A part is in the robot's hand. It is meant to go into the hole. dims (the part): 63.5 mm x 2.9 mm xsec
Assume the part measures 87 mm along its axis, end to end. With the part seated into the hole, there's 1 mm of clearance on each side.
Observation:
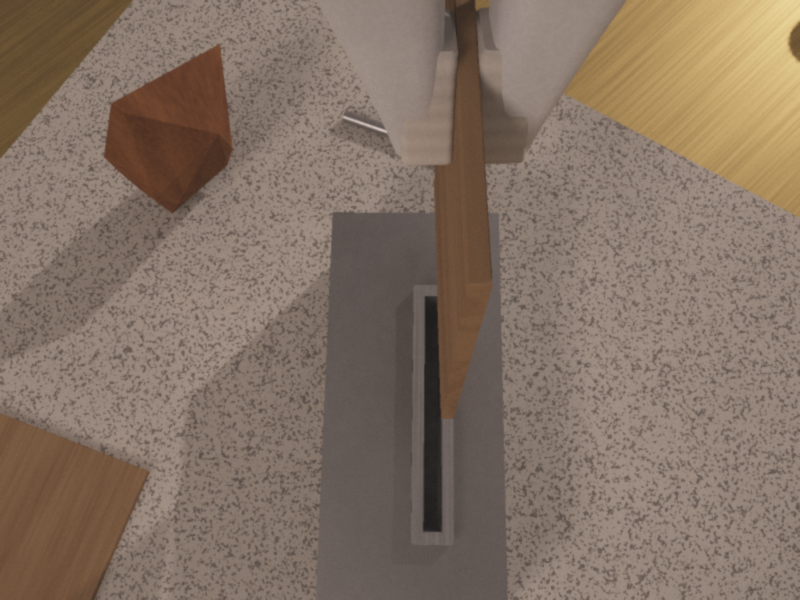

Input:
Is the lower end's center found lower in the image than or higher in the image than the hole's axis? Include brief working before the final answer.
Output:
Lower end at (442, 294), hole at (432, 408)
Gap along the axis ≈ 24.3 mm
Pushed straight in, it lands at (439, 316)
Its miss has a component of 92.6 px toward the top of the picture
Scale that way ≈ 3.47 px/mm
Offset = 92.6 / 3.47 = 26.7 mm
=> Higher

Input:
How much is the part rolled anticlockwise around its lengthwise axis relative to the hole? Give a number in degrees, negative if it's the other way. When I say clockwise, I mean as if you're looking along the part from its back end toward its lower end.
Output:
2

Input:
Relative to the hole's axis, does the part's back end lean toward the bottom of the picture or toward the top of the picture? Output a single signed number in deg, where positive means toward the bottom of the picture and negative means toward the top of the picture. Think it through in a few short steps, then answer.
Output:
Lower end at (442, 294)
50 mm back along its center line: (453, 198)
If it were straight, that would be at (454, 223)
The difference has a component of 25.8 px toward the top of the picture
At about 5.09 px/mm, that's 25.8 / 5.09 = 5.1 mm
Its back end leans asin(5.1 / 50) = 6° that way, so its lower end points toward the bottom of the picture
=> -6
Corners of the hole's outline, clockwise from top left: (424, 295), (441, 295), (441, 532), (423, 532)
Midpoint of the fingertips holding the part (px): (460, 140)
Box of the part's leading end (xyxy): [433, 185, 453, 419]
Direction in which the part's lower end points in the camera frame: [0.02, 0.35, 0.94]
